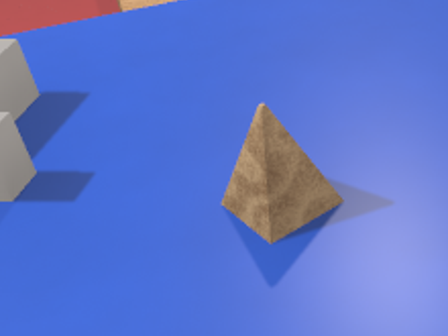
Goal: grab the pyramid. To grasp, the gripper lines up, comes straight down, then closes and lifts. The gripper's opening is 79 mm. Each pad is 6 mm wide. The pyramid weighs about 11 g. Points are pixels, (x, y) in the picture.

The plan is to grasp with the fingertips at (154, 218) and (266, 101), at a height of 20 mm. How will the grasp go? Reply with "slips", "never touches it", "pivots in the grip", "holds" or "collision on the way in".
never touches it
